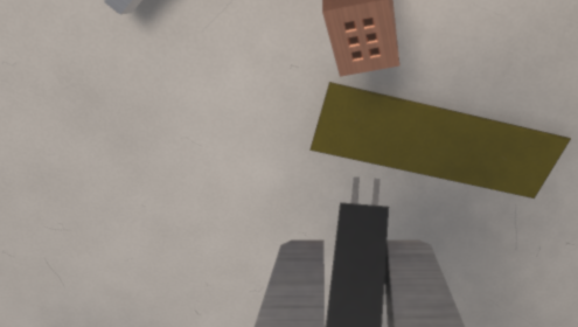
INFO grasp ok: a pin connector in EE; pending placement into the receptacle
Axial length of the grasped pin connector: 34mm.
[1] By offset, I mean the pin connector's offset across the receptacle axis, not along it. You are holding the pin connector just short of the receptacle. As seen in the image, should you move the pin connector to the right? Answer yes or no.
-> Yes
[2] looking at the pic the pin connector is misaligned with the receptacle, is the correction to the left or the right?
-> to the right
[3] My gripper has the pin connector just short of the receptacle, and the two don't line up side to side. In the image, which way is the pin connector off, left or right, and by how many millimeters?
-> Left, 1.0 mm
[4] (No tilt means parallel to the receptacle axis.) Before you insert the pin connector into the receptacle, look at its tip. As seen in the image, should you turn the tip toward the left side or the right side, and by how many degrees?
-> The left side, 6 degrees
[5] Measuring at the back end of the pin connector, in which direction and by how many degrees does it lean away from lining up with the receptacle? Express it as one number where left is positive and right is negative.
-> +6°
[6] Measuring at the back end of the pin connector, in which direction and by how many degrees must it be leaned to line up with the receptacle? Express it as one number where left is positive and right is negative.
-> -6°
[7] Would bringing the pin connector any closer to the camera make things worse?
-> No
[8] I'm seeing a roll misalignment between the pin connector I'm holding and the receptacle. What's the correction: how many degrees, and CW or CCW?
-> 13° CCW
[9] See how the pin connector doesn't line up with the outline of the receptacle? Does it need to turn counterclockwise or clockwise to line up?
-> counterclockwise
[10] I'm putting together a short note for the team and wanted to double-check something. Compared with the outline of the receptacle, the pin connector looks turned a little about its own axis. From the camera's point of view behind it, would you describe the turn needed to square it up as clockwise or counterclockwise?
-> Counterclockwise
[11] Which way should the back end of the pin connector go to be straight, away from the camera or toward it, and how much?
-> Away from the camera, 3 degrees.
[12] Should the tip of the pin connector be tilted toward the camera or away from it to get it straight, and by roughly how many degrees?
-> Toward the camera, 3°
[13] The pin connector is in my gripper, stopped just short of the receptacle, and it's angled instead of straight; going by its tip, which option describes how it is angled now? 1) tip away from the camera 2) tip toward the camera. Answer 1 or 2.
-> 1
